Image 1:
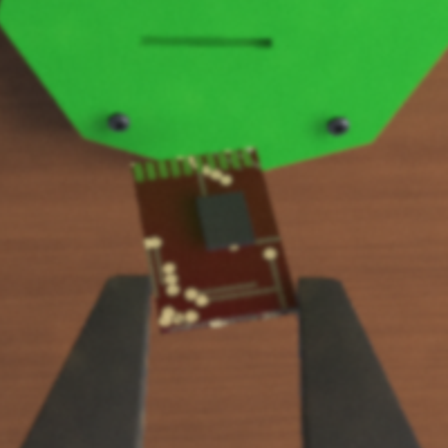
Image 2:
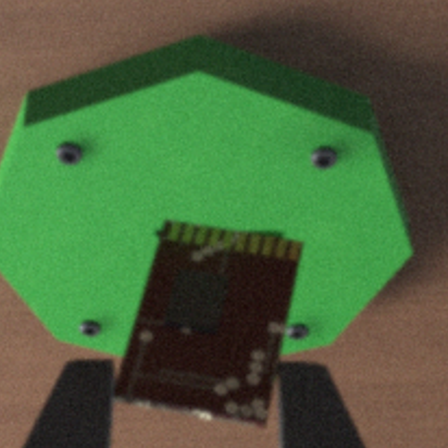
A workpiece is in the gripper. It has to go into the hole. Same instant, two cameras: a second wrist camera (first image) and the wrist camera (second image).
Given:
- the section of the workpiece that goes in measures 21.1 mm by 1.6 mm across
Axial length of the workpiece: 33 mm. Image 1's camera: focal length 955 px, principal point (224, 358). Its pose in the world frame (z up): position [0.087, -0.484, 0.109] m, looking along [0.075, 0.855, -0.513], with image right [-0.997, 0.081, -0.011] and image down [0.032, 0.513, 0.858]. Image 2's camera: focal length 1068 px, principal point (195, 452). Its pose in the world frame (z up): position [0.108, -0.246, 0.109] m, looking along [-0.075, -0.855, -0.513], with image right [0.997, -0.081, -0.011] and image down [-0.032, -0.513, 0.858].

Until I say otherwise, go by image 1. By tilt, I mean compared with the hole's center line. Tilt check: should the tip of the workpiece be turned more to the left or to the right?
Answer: right

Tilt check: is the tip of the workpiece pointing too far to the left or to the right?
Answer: left

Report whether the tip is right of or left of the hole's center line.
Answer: Left

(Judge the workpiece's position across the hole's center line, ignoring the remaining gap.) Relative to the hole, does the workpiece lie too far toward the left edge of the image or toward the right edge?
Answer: It lies too far toward the left edge.

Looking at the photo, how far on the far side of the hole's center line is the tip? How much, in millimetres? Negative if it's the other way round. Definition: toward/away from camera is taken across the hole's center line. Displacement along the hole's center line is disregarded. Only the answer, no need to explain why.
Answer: 13.7

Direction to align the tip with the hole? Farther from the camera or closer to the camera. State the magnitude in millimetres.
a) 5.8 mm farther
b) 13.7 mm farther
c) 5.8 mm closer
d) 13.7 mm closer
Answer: d
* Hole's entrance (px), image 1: (205, 42)
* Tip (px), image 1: (193, 157)
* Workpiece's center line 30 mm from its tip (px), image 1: (227, 305)
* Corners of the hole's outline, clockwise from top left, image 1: (138, 36), (272, 38), (271, 47), (139, 45)
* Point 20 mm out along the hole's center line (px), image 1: (202, 133)
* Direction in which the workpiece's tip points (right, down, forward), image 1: [-0.18, -0.85, 0.50]
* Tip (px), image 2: (234, 232)
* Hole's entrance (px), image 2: (219, 234)
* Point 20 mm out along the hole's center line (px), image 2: (219, 330)
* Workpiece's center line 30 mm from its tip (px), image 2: (192, 395)
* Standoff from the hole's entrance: 12.2 mm
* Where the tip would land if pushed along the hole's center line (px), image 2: (233, 173)
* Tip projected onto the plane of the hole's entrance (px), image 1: (195, 104)

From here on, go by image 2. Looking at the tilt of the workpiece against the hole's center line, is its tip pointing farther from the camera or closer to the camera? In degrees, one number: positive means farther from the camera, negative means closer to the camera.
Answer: 0.8

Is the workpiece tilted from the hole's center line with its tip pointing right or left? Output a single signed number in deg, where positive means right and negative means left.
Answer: 11.2

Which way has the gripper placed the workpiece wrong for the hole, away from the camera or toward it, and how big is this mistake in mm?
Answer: Toward the camera, 13.6 mm.

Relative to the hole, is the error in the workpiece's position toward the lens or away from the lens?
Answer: Toward the lens
